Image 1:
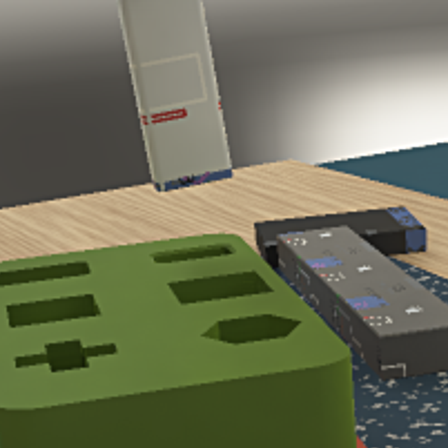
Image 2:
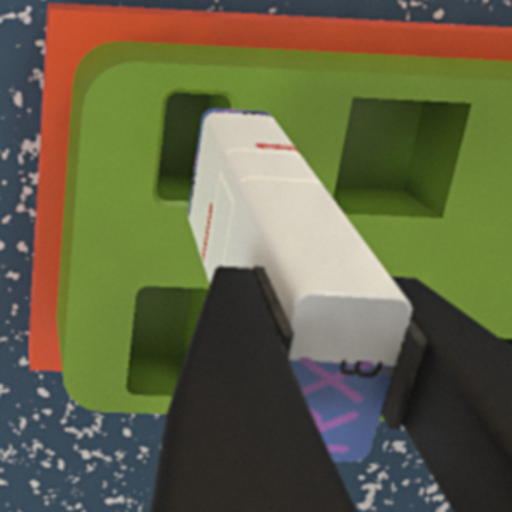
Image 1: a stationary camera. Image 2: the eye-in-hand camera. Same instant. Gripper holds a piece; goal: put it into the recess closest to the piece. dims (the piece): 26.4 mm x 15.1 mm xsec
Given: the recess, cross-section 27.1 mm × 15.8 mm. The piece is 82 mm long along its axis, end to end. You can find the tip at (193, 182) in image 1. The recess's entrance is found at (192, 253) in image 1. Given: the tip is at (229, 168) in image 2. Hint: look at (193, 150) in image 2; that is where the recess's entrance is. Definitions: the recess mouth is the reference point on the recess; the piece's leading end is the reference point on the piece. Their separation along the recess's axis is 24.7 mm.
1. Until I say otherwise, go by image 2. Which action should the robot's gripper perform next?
Swing the piece's back end 3.3° right and 4.2° up in the image, pivoting on its tip. Shift the piece 2.6 mm left and 2.3 mm down in the image. Then slide it straight in.

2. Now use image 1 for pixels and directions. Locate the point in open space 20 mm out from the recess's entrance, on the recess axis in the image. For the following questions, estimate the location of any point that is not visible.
(186, 196)

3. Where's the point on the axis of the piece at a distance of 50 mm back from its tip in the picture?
(164, 30)

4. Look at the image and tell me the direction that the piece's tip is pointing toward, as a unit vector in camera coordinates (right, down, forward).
[0.17, 0.91, 0.37]

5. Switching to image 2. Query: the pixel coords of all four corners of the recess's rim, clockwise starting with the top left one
(168, 93), (233, 96), (218, 204), (155, 201)

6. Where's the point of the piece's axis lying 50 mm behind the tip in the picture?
(280, 273)

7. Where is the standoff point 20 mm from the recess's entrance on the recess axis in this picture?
(211, 173)

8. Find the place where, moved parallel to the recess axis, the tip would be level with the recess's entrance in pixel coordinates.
(205, 140)

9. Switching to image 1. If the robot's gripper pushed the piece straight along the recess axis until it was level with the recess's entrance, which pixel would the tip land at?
(200, 254)
